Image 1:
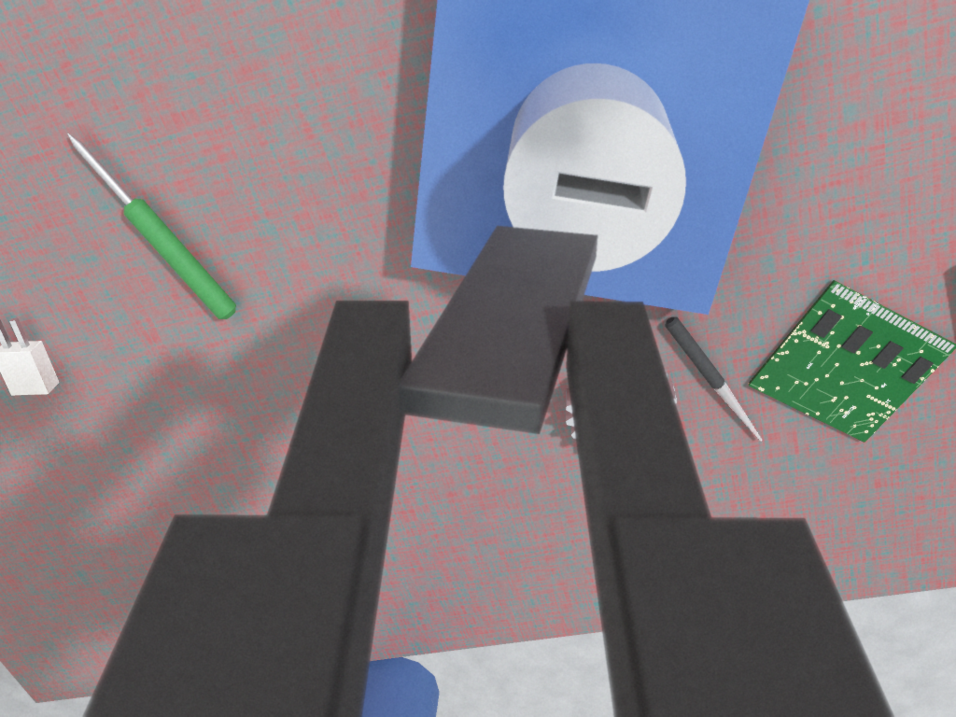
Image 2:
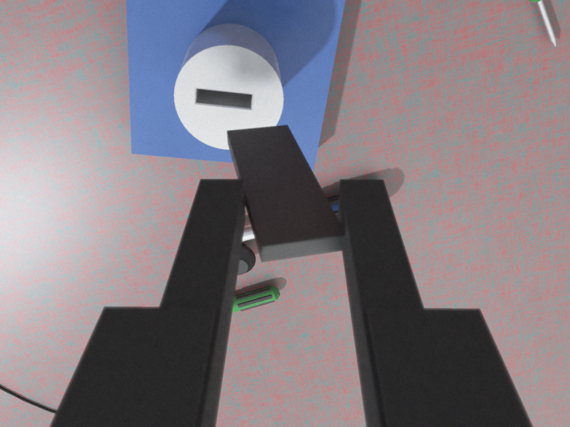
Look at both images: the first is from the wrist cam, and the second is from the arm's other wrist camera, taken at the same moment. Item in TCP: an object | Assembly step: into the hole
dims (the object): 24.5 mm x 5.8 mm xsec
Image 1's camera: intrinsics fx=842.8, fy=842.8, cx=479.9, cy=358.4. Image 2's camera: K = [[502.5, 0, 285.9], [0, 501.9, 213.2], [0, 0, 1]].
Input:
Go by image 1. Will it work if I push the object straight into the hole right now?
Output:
Not yet. Swing the object's rear end 9 degrees right and 2 degrees to the far side, pivoting on its tip. Turn it 8 degrees clockwise, as seen from its rear end. Move the object 0.0145 m right and 0.0024 m to the far side. Then slide it straight in.
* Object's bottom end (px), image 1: (546, 241)
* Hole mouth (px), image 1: (601, 192)
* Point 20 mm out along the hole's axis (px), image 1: (604, 220)
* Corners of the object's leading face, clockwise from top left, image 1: (497, 225), (598, 234), (596, 257), (496, 247)
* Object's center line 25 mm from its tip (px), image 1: (526, 284)
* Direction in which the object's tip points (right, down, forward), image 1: [0.24, -0.49, 0.84]
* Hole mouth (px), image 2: (224, 99)
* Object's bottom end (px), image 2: (257, 134)
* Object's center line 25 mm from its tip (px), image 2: (269, 163)
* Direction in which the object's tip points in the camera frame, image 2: [-0.22, -0.56, 0.80]
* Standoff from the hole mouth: 0.0370 m
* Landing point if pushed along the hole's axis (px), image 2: (256, 100)
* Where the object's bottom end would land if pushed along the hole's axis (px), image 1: (549, 186)
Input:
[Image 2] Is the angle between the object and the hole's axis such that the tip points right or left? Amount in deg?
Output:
9 degrees left
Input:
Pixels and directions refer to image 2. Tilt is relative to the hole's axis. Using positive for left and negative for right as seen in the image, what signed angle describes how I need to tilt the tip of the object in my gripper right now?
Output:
-9°
